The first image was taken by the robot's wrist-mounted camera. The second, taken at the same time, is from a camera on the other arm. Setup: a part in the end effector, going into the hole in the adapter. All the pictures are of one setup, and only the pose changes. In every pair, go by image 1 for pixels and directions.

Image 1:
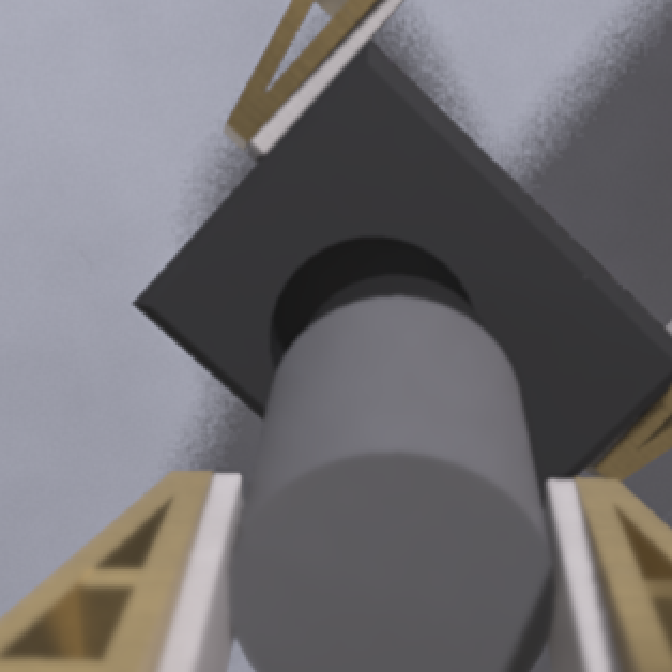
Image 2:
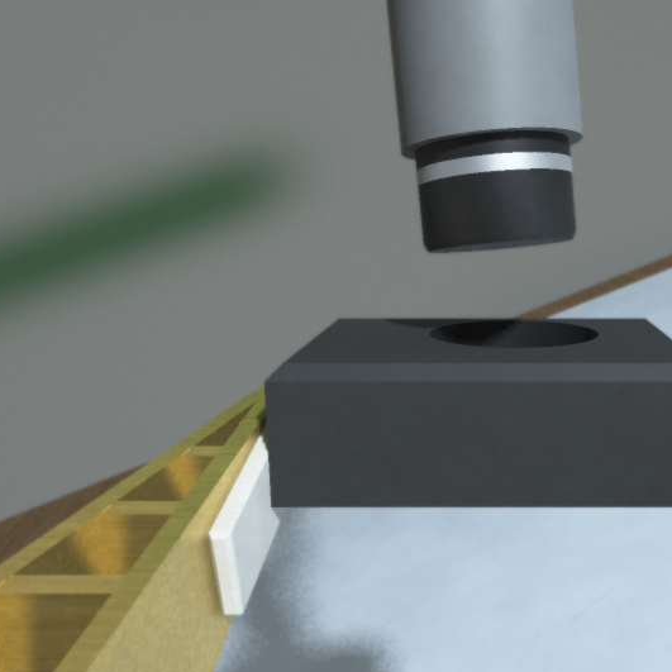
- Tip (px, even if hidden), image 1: (395, 367)

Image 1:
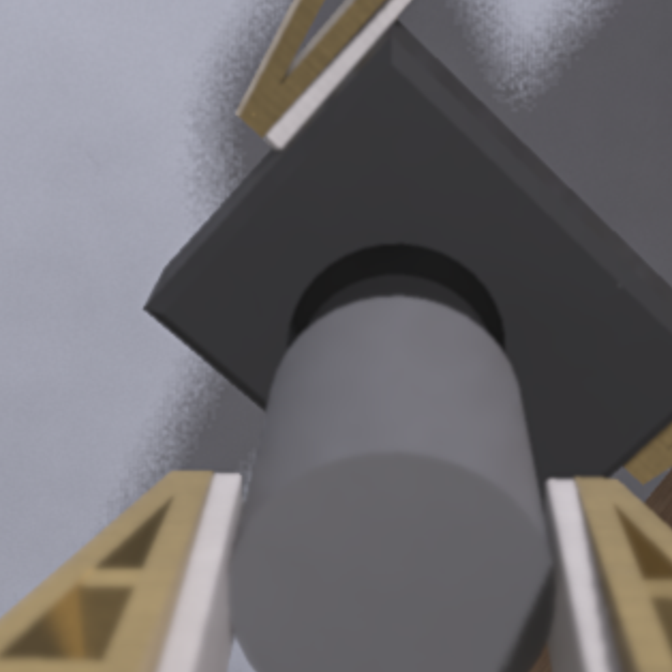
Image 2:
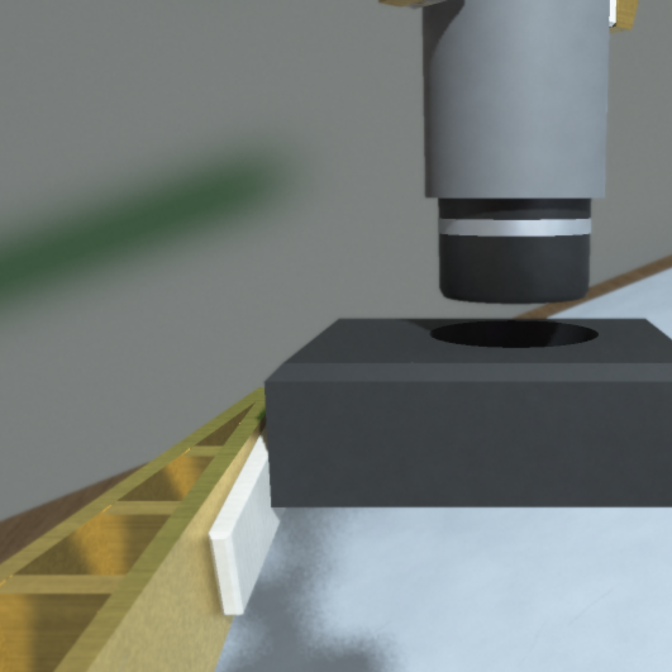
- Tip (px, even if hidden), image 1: (395, 367)

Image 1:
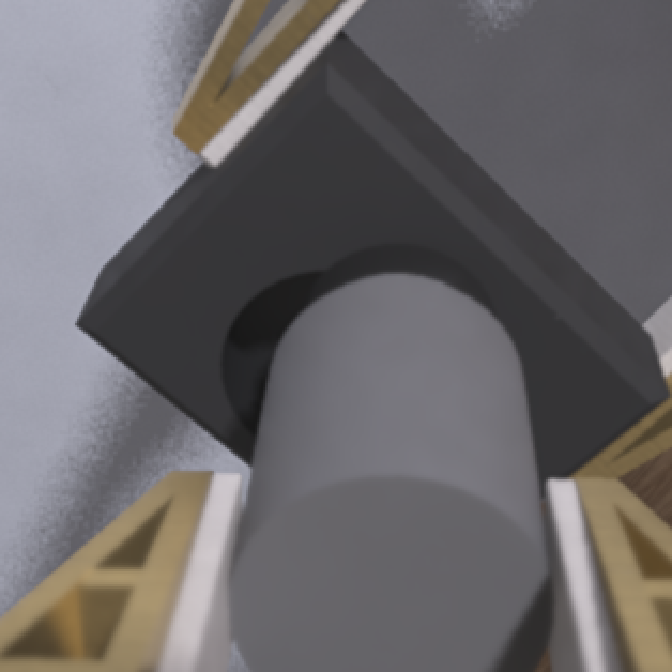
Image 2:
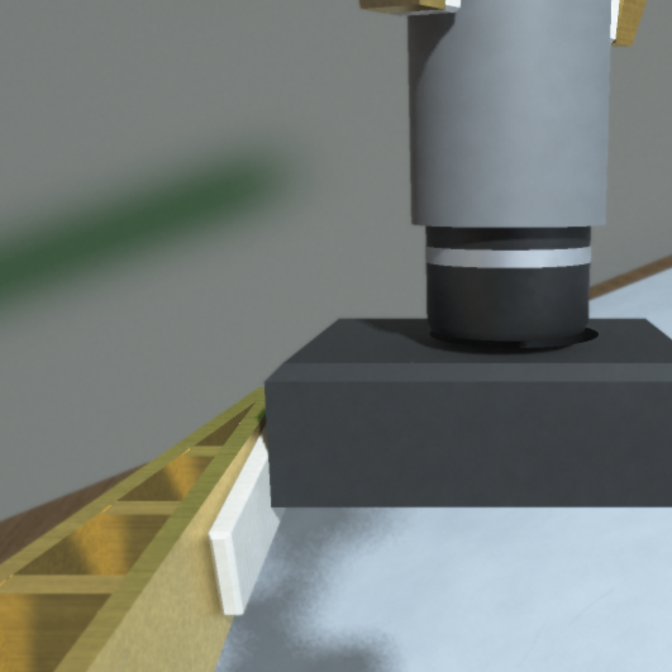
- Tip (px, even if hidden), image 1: (397, 333)

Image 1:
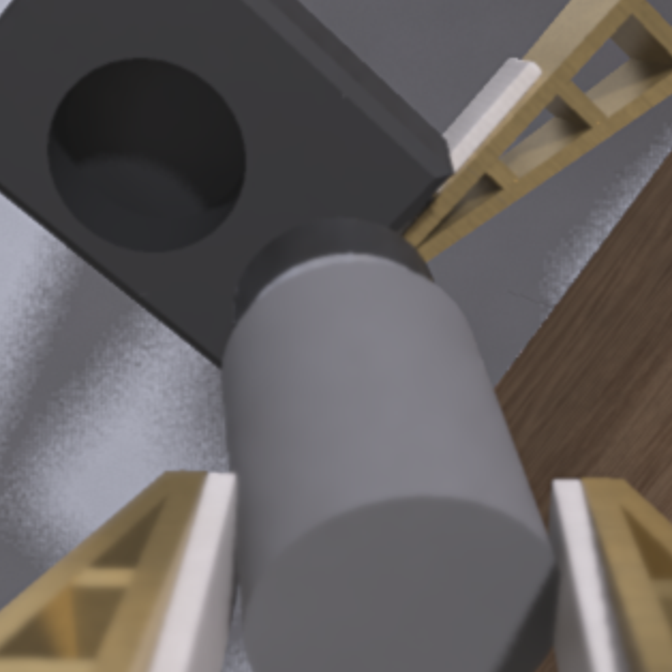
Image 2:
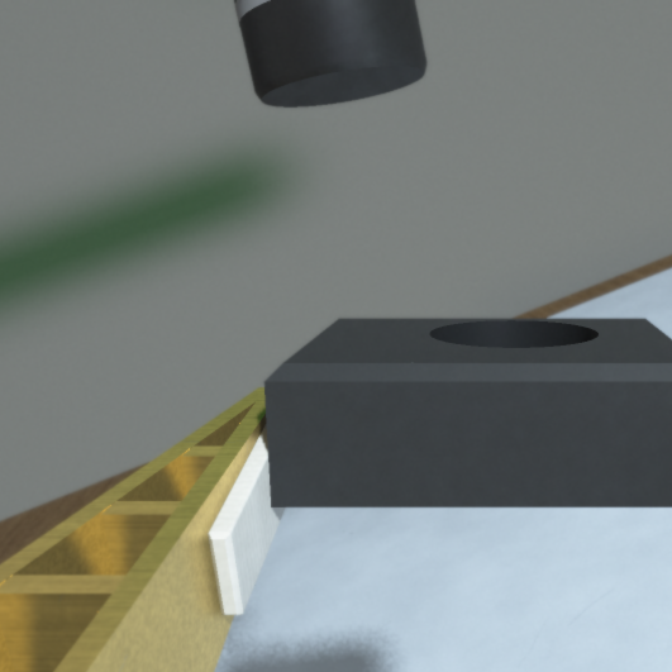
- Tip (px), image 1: (334, 305)

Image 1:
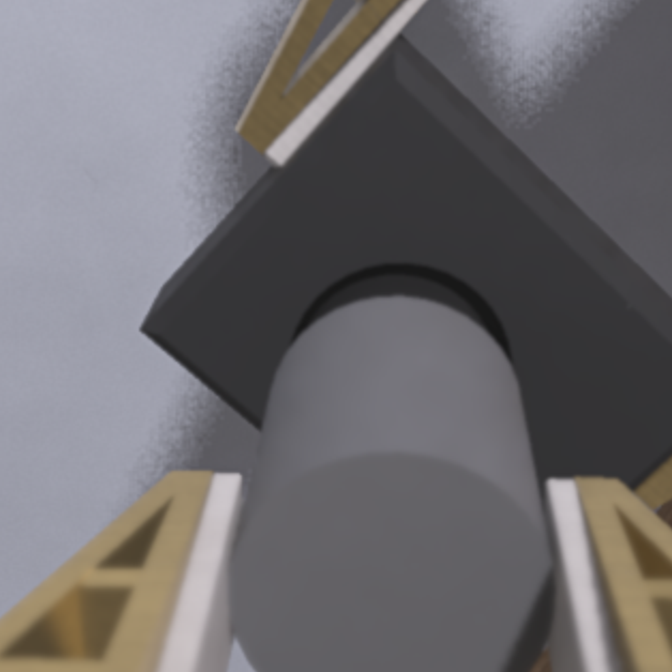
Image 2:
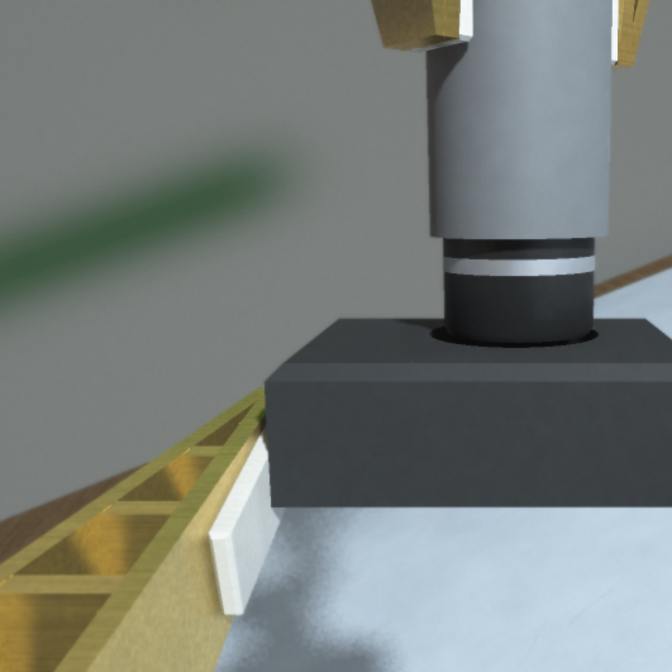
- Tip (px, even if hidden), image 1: (395, 367)
